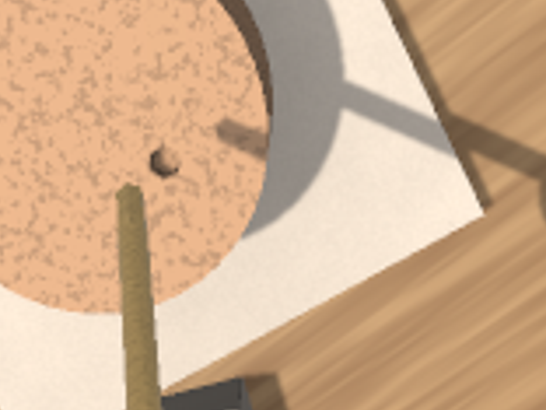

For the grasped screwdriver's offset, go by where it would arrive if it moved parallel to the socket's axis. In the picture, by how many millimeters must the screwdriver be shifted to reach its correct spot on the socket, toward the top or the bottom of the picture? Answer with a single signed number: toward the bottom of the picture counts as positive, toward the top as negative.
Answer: +1.7 mm
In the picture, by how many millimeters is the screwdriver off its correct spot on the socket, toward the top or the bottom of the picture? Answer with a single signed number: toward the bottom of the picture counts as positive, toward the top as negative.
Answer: -1.7 mm
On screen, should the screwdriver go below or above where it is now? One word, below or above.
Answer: below
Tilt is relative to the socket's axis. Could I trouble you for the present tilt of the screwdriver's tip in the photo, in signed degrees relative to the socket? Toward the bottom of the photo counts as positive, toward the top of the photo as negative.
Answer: -16°
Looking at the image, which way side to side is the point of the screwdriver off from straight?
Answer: Left
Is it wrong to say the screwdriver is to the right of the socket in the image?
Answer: Yes
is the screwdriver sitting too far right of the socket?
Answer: no
